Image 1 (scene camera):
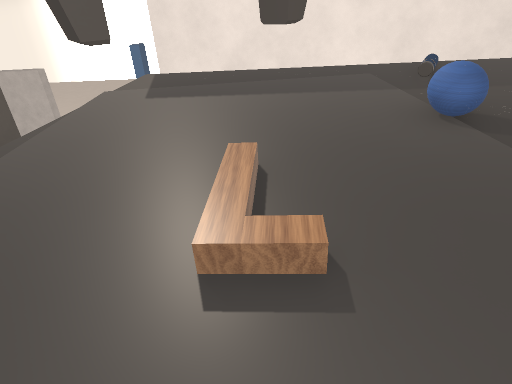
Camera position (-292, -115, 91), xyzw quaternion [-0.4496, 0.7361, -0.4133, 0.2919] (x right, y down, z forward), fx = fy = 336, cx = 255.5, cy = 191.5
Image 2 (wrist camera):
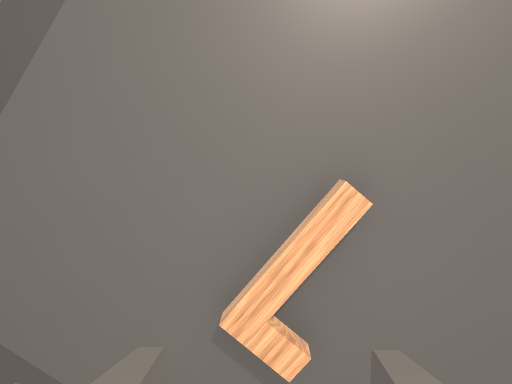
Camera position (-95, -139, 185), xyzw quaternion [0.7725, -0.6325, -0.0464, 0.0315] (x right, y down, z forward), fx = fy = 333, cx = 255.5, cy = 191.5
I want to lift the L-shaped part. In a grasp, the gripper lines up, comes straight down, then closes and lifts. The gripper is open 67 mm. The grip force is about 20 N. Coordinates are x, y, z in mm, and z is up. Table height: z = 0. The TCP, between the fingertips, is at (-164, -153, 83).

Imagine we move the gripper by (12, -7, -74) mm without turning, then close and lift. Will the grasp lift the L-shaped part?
Yes.
